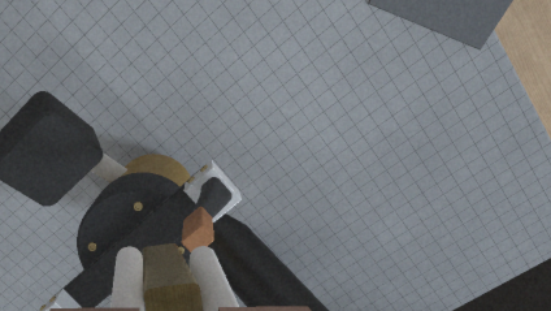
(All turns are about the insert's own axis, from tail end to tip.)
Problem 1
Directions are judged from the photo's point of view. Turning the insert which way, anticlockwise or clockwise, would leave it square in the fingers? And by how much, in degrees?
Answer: 8° clockwise

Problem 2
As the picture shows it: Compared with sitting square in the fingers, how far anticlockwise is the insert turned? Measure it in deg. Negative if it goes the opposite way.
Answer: 8
